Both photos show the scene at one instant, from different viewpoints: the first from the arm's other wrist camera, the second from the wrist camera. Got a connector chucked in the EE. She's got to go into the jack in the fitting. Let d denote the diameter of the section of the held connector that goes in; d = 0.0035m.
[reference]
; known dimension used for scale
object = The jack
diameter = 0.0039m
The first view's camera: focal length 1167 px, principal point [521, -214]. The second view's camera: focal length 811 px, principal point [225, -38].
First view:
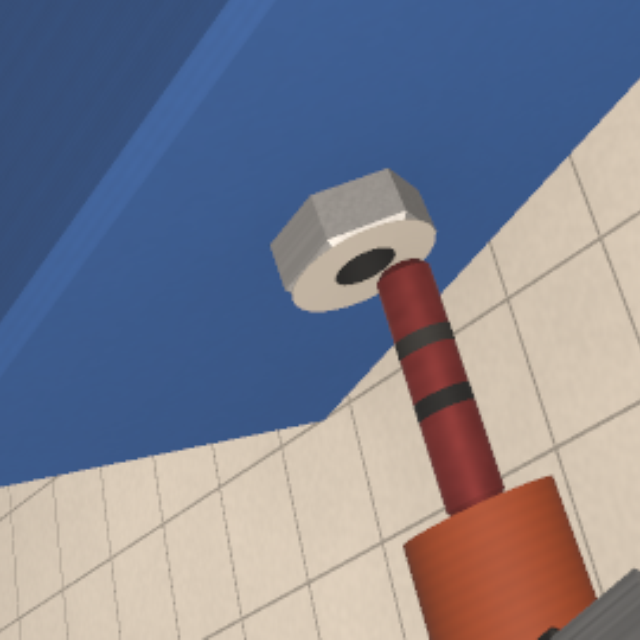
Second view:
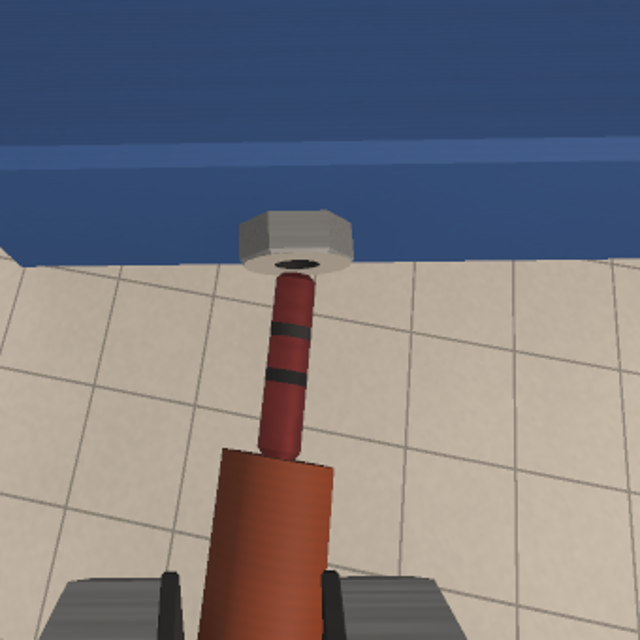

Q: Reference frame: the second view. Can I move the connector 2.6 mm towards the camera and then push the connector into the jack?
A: Not yet. Swing the connector's rear end 9.2° right, pivoting on its tip. Then make that move, and guide it straight in.
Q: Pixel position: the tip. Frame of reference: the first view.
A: [400, 267]
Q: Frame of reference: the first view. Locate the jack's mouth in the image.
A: [365, 265]
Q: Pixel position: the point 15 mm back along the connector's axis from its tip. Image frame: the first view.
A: [485, 530]
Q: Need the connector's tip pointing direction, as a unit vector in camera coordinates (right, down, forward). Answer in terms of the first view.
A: [-0.37, -0.75, 0.54]
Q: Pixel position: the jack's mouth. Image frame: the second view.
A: [297, 264]
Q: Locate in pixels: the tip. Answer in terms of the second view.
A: [296, 274]
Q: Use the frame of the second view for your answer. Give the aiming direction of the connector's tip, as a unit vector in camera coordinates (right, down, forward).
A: [0.15, -0.86, 0.49]
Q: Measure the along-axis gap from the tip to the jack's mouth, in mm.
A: 0.3 mm
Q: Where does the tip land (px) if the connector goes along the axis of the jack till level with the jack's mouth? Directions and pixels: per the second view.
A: [296, 270]
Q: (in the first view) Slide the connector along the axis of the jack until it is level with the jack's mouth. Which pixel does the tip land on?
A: [398, 262]
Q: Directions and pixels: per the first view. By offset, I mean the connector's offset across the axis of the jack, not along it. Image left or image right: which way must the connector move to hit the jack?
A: Image left
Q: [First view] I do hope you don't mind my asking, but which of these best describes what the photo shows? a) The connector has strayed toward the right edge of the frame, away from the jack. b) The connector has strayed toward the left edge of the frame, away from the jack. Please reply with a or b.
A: a
